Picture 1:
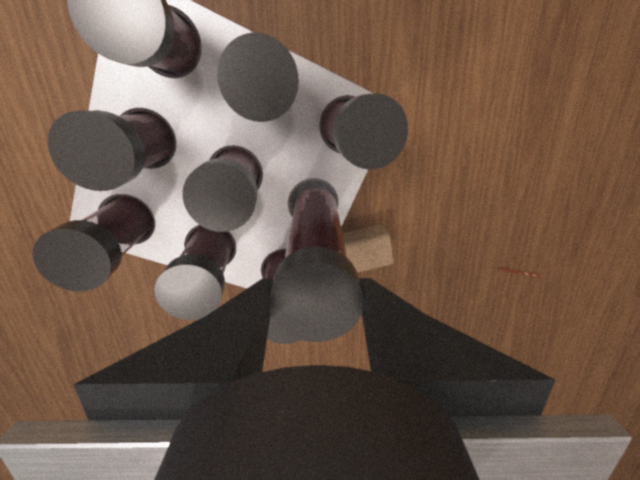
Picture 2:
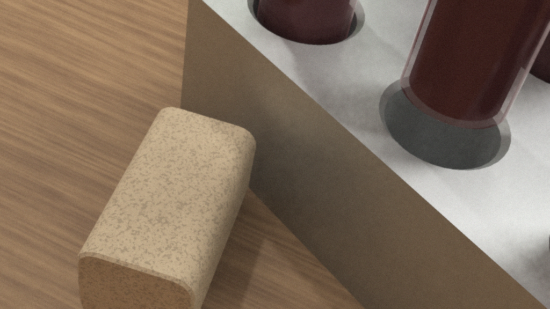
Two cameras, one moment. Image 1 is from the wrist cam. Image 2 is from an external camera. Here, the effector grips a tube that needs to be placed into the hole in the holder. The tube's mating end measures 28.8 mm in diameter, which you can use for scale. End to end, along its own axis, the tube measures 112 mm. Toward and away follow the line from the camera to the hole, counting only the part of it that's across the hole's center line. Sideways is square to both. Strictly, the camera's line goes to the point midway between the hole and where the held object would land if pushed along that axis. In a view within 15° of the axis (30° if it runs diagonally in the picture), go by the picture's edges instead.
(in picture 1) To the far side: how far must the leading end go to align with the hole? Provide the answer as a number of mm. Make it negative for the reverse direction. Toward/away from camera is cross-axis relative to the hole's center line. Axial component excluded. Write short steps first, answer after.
Picture 1: leading end at (315, 208), hole at (313, 203)
Picture 2: leading end at (452, 96), hole at (445, 119)
Let g be the gap along the axis, d the offset away from picture 1's camera, and s the offset to the right in picture 1
s ≈ 0.5 mm
In picture 1 it looks 3.4 mm out along the axis: 0.3 g + 0.95 d = 3.4
In picture 2 it looks 6.3 mm out along the axis: 0.77 g - 0.2 d - 0.61 s = 6.3
Solving: g = 8.8 mm, d = 0.8 mm
Final answer: -0.8
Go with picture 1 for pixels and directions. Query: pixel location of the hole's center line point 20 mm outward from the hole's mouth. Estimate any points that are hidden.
(316, 212)
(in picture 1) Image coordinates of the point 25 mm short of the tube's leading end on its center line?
(315, 220)
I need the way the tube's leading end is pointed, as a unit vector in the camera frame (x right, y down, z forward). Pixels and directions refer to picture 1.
[-0.01, -0.40, 0.91]
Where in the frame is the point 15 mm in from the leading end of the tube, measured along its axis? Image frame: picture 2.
(473, 47)
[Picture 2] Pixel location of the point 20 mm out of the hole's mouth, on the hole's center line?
(470, 62)
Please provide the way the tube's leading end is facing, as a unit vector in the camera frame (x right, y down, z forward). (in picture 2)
[-0.18, 0.74, 0.64]
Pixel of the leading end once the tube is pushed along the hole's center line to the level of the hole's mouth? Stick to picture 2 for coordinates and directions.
(441, 120)
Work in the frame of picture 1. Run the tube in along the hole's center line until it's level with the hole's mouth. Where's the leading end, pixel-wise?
(314, 204)
